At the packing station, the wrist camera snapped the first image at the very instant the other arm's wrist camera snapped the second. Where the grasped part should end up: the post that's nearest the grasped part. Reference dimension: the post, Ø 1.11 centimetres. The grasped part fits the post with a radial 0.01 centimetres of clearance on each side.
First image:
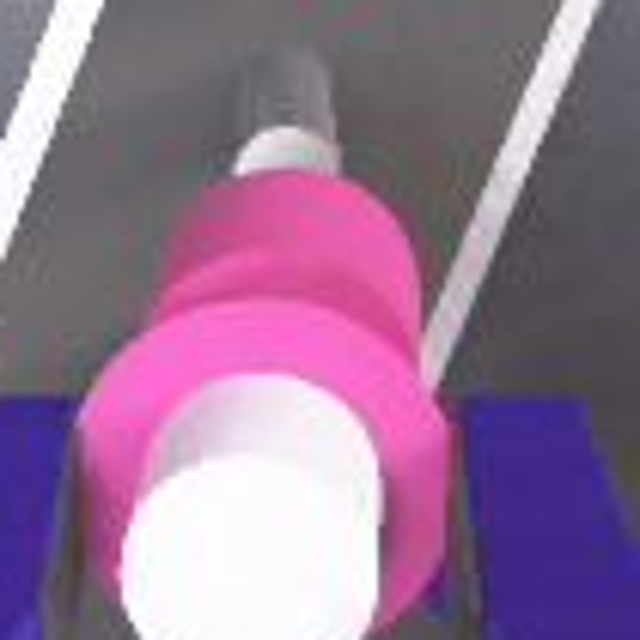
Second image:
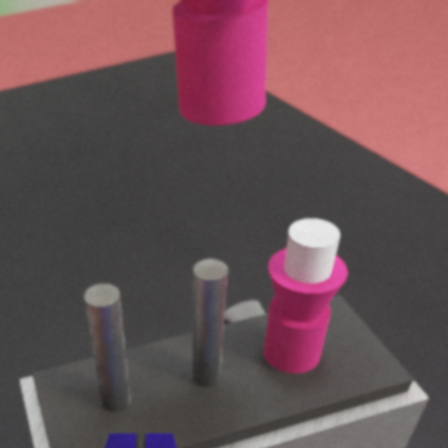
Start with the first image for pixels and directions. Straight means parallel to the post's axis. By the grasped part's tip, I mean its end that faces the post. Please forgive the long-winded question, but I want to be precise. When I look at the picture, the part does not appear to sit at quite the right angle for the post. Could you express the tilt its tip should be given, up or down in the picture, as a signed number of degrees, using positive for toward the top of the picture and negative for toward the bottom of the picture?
-3.2°
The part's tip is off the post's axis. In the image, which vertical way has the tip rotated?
Up
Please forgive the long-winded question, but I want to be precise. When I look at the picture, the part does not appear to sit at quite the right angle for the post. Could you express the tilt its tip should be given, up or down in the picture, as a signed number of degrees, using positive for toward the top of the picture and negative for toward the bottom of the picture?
-3.2°
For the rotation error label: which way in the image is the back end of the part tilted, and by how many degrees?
Left, 2.5°
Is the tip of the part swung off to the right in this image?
Yes.
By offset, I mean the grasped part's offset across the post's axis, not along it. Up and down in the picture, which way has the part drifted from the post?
Up
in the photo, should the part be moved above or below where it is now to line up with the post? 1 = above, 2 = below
2
